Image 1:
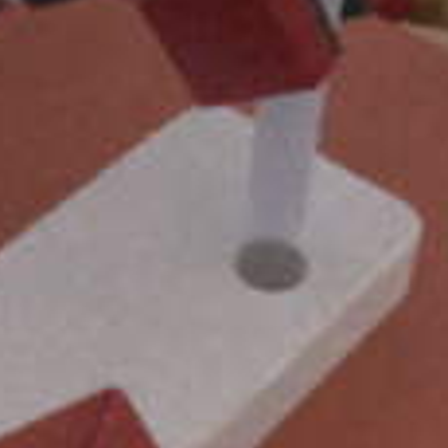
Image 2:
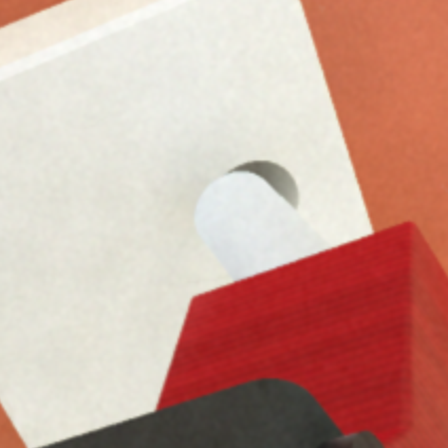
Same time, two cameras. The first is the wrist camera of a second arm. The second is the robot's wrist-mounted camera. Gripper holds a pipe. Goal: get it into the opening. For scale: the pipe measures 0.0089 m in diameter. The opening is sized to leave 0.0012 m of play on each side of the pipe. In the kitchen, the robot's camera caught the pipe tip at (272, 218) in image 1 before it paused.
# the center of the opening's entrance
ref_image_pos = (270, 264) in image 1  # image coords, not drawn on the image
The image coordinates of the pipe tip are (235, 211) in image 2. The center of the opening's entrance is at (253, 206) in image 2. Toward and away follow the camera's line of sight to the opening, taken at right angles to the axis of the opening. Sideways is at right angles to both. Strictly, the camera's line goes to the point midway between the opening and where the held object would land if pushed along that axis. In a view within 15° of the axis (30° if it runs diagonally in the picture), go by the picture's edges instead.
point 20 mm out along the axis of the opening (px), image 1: (283, 160)
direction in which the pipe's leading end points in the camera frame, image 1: [-0.08, 0.56, 0.82]
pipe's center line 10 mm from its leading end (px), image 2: (271, 252)
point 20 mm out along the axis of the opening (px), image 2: (327, 293)
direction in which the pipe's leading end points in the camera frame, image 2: [-0.45, -0.28, 0.85]
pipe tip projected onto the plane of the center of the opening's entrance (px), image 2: (219, 192)
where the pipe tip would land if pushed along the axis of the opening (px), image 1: (269, 242)

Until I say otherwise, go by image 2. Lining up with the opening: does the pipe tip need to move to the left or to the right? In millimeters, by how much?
1.8 mm right

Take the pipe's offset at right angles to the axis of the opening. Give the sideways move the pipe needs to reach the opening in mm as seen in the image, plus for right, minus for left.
+1.8 mm

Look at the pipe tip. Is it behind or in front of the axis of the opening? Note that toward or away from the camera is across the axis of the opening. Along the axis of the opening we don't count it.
in front

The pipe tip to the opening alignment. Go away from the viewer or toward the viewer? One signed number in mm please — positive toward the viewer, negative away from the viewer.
-4.3
